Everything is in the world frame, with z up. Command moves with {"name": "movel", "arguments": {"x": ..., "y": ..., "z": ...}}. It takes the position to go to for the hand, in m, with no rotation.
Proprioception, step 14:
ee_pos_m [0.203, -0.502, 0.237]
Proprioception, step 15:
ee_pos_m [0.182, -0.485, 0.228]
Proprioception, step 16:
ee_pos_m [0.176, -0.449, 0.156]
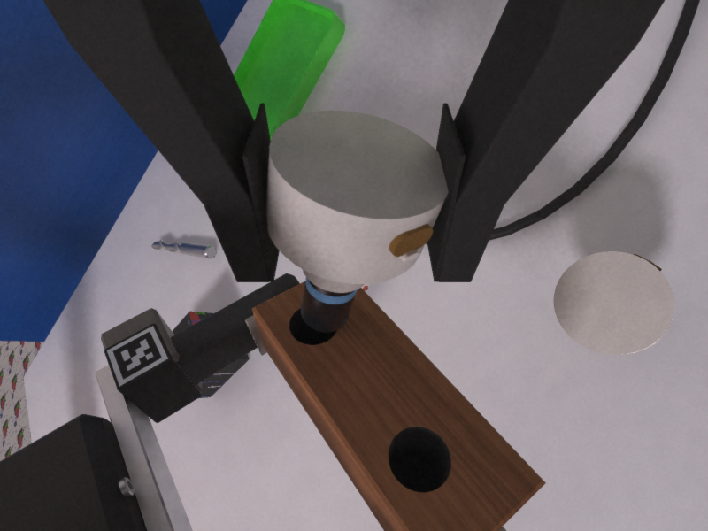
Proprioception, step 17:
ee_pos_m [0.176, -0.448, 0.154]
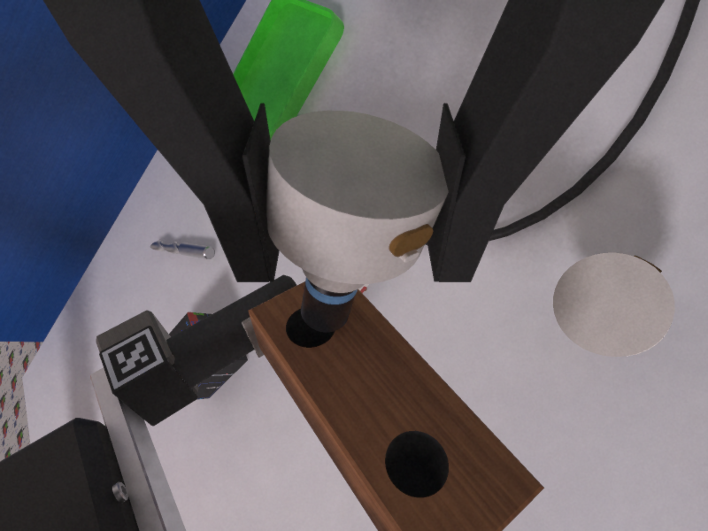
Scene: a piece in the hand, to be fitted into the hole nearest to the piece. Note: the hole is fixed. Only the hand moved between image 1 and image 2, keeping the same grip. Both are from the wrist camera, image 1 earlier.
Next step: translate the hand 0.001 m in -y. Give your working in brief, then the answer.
Now at [0.176, -0.448, 0.154]
Move by [0.000, -0.001, 0.000]
x: 0.176 + 0.000 = 0.176
y: -0.448 - 0.001 = -0.449
z: 0.154 + 0.000 = 0.154
Answer: {"name": "movel", "arguments": {"x": 0.176, "y": -0.449, "z": 0.154}}
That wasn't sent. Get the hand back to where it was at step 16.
{"name": "movel", "arguments": {"x": 0.176, "y": -0.449, "z": 0.156}}
